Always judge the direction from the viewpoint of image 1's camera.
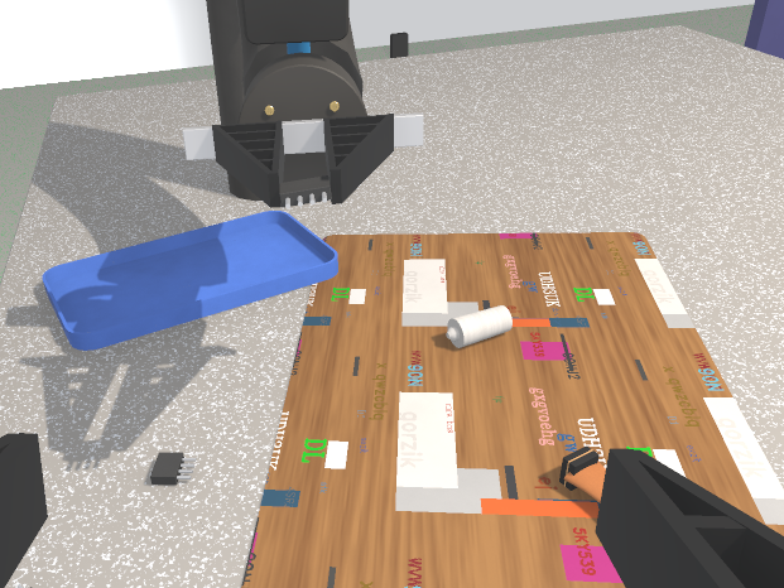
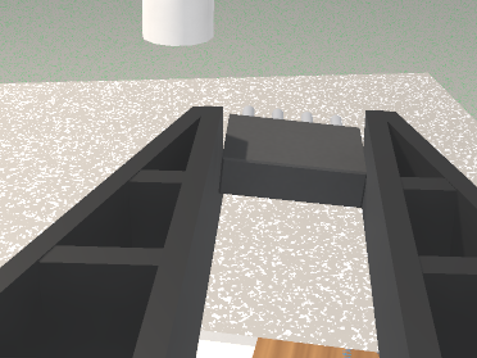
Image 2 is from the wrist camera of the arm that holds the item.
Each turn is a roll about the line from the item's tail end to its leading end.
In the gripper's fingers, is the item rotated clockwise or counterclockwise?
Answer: Counterclockwise

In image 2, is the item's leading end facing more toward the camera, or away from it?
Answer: Away

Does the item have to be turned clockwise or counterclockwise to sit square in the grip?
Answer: Clockwise
